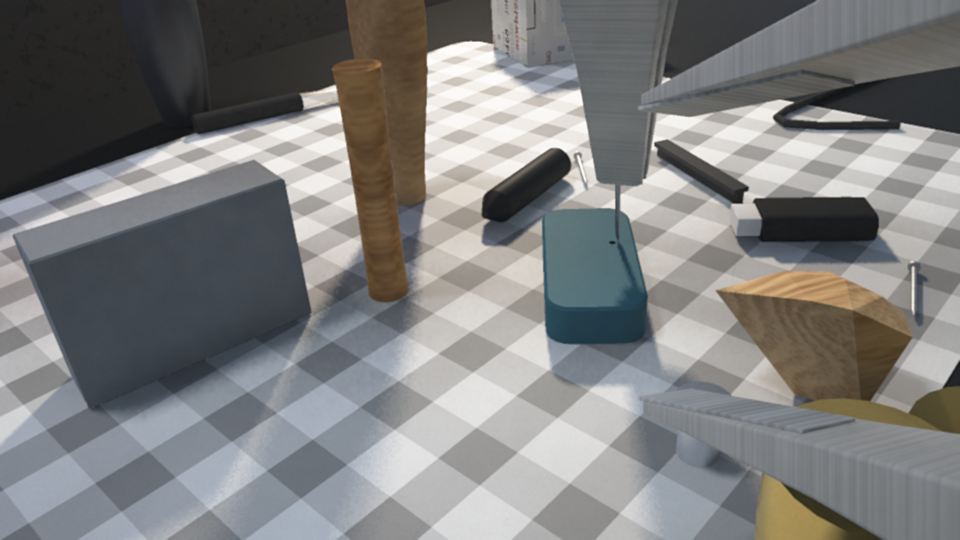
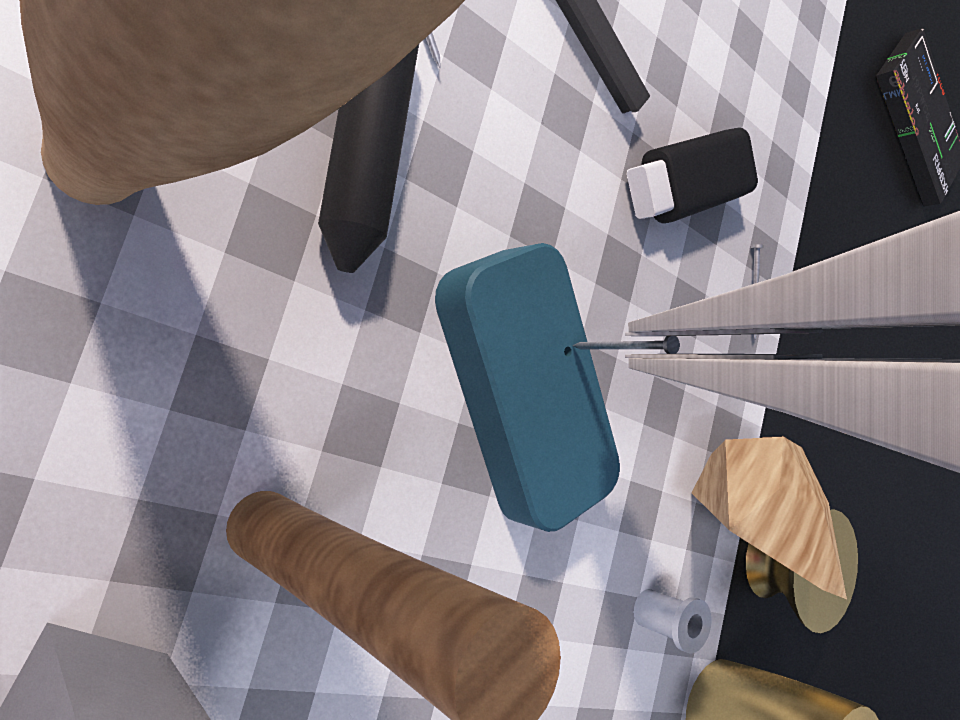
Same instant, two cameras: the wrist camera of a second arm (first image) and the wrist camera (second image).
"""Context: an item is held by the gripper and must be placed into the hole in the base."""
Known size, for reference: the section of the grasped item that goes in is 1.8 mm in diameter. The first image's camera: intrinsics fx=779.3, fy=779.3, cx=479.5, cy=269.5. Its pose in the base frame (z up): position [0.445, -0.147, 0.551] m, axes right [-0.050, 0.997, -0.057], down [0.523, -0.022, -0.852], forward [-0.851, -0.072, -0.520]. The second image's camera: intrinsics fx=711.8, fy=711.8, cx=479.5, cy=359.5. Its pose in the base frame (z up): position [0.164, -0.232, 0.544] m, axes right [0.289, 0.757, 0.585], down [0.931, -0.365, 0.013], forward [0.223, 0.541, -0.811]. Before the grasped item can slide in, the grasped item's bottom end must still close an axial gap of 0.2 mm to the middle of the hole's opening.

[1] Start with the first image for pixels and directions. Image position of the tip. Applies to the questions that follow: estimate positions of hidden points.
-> (617, 240)
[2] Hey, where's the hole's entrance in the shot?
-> (612, 242)
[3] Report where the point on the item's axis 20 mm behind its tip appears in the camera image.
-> (617, 188)
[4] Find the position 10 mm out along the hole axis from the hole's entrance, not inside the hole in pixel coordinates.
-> (613, 217)
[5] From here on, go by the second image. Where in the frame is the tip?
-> (573, 345)
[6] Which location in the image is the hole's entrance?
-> (567, 351)
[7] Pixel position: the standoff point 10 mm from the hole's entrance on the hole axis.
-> (597, 351)
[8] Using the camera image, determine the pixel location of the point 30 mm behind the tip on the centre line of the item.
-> (667, 344)
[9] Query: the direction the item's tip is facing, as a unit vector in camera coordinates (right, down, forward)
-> [-0.55, -0.01, 0.83]
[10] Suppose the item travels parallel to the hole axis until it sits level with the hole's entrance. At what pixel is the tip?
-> (572, 345)
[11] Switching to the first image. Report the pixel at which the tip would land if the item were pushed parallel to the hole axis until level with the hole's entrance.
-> (617, 241)
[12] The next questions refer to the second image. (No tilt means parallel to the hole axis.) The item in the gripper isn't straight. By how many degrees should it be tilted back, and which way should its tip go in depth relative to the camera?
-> 2°, tip toward the camera
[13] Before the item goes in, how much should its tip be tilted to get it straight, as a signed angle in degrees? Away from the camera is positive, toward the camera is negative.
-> -2°
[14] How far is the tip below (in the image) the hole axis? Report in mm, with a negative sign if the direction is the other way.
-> -1.5
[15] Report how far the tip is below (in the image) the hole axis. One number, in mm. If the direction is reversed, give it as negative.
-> -1.5
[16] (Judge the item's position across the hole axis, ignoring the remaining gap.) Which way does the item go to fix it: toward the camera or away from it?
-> Toward the camera, 1.6 mm.
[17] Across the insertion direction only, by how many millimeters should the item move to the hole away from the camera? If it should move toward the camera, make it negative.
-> -1.6 mm
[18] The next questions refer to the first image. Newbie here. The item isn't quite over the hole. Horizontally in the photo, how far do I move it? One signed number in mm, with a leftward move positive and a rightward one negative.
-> +1.9 mm
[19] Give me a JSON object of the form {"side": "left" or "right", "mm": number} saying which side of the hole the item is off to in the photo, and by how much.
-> {"side": "right", "mm": 1.9}
